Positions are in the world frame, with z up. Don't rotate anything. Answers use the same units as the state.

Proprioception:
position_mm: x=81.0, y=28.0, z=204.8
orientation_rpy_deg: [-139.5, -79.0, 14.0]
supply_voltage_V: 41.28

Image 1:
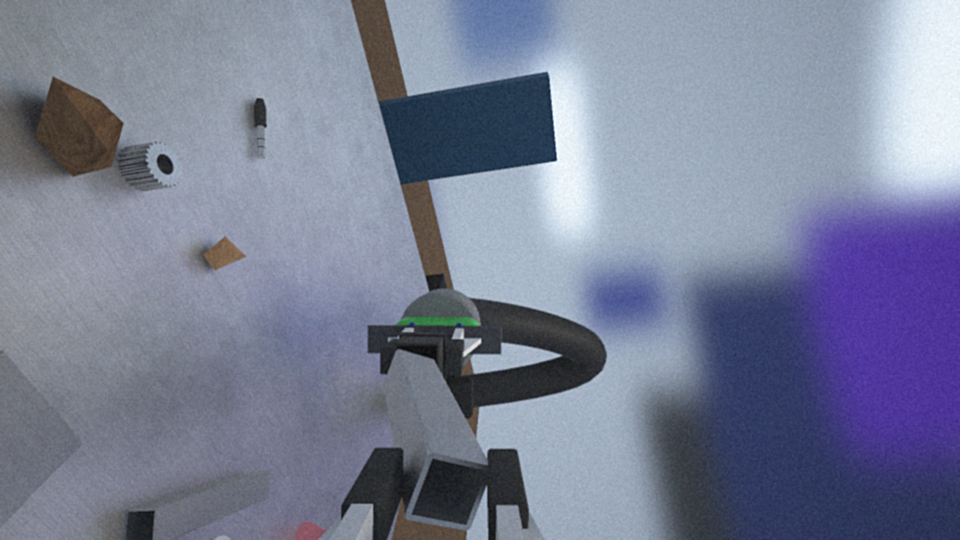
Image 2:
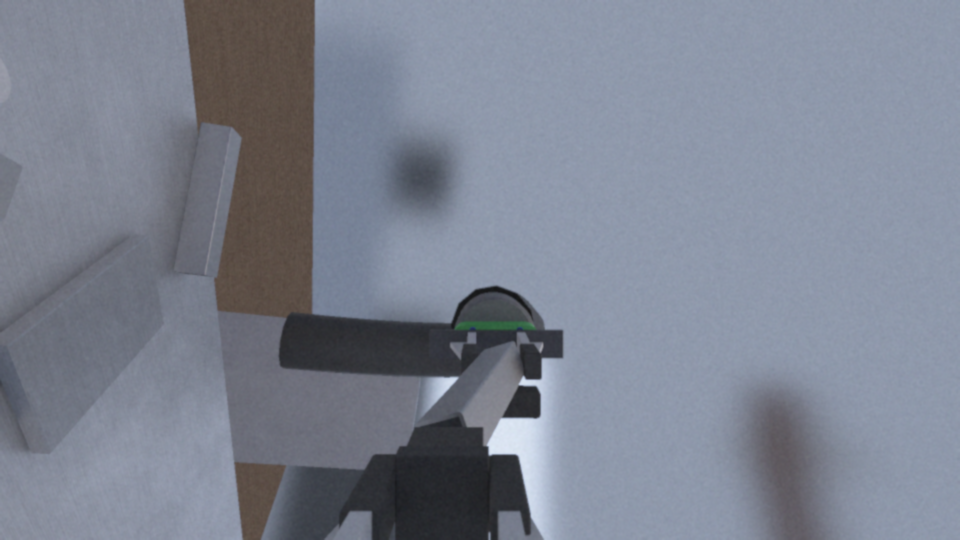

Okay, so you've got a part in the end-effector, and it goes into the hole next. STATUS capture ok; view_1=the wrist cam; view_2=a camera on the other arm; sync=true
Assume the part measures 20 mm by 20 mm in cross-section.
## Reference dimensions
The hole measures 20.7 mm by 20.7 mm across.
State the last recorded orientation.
[-139.5, -79.0, 14.0]
